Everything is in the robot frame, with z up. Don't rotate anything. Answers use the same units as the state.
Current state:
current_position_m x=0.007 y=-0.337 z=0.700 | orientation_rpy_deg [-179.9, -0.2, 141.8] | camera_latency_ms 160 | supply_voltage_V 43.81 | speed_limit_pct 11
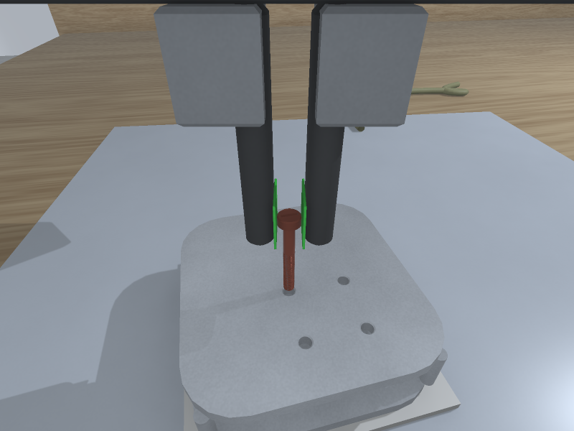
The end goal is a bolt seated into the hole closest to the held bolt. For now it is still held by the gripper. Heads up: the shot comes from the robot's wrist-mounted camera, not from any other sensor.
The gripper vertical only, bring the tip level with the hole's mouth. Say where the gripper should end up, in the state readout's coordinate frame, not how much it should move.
x=0.007 y=-0.337 z=0.698
